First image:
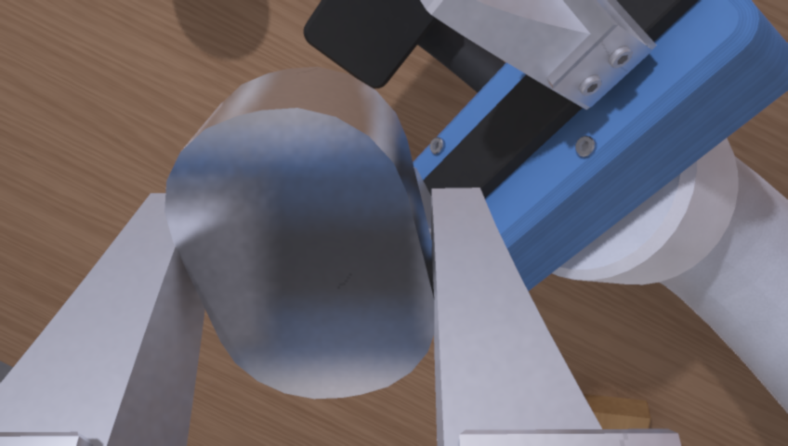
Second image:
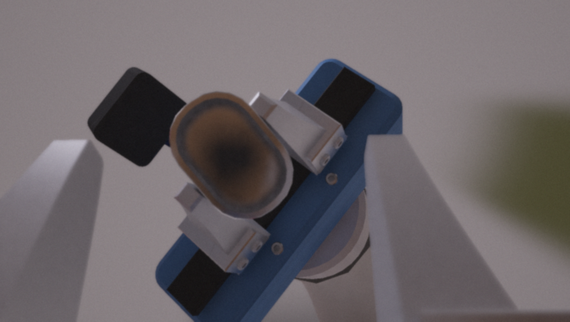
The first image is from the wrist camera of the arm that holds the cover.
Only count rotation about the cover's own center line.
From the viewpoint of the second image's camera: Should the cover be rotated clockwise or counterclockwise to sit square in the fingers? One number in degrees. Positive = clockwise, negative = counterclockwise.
-12
